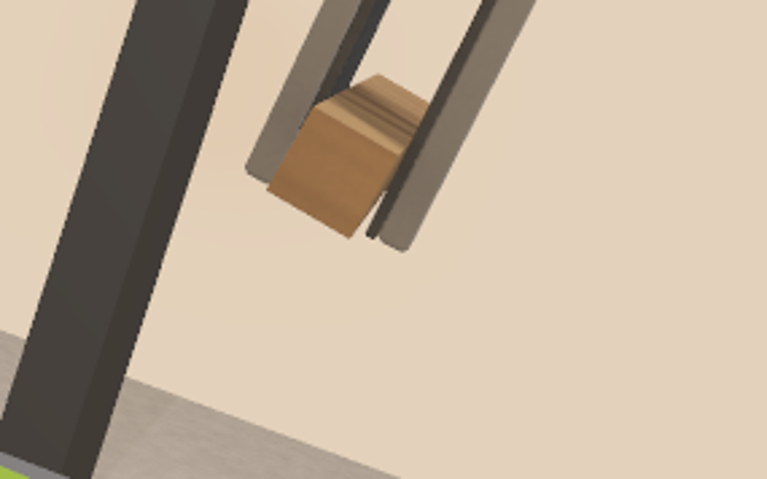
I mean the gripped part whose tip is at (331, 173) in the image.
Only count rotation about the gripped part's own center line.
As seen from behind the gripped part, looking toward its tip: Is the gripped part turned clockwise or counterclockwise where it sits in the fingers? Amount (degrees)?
Counterclockwise, 3°

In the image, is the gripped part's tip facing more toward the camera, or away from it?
Toward
